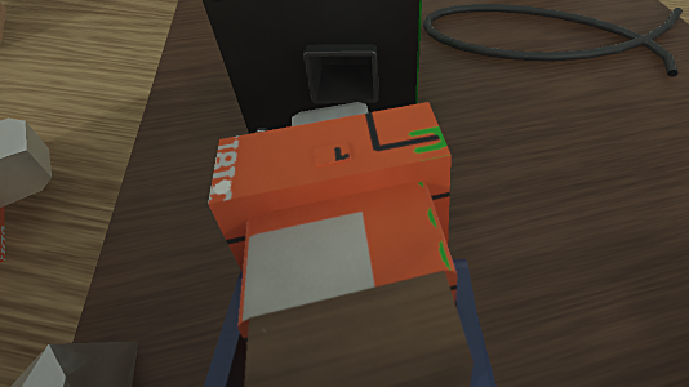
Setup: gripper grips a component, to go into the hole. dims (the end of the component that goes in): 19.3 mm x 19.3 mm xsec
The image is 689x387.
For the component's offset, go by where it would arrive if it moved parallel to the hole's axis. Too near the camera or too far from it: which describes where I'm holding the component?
Too near the camera.
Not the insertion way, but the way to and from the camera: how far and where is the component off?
6.5 mm too close to the camera
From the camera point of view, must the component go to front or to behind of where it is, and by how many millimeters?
To behind, 6.5 mm
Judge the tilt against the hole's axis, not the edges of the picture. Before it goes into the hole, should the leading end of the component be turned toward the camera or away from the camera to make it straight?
toward
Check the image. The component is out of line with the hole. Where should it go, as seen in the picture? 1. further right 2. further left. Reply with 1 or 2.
1
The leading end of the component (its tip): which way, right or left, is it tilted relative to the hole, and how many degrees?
Left, 10°
